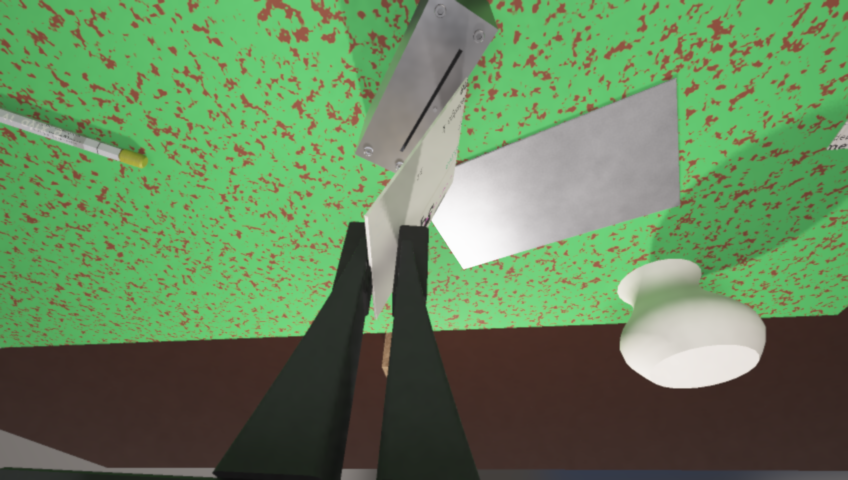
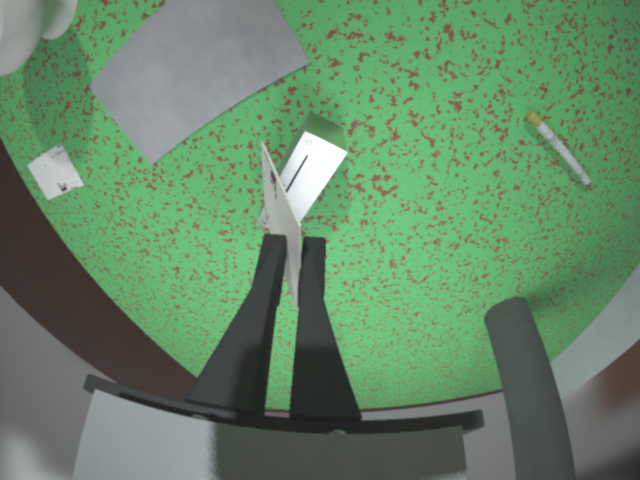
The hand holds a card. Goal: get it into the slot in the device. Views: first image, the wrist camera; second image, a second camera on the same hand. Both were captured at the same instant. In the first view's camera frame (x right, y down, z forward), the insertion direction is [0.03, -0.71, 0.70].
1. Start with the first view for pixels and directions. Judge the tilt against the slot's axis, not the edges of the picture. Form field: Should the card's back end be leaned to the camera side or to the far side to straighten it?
The back end should be leaned 2° to the camera side.

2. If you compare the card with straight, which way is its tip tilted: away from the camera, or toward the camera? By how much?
Toward the camera, 2 degrees

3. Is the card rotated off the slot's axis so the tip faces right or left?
Right

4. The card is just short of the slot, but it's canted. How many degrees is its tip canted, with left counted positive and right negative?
-20°

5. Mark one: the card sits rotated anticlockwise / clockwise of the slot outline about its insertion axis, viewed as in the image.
anticlockwise

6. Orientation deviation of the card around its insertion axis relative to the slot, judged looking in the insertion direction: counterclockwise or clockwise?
counterclockwise

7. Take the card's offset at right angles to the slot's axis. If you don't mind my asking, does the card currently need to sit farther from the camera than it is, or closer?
closer

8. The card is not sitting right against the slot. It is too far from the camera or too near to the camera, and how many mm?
Too far from the camera, by 10.6 mm.

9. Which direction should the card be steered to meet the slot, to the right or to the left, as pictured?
It should be steered to the left.

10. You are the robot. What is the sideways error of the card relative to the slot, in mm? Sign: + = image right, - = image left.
+13.9 mm
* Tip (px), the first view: [458, 135]
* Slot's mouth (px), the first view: [428, 105]
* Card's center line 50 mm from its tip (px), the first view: [416, 204]
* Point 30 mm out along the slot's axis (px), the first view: [426, 140]
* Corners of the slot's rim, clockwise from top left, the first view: [458, 50], [462, 52], [403, 151], [400, 149]
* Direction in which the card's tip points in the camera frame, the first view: [0.38, -0.69, 0.62]
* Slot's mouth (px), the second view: [288, 187]
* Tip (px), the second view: [263, 181]
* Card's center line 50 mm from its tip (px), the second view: [280, 227]
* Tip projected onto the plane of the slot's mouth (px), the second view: [266, 174]
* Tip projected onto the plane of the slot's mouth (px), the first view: [458, 126]

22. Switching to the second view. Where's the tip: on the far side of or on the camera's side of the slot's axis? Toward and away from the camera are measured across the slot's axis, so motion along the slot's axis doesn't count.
Camera's side

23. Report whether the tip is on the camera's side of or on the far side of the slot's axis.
Camera's side
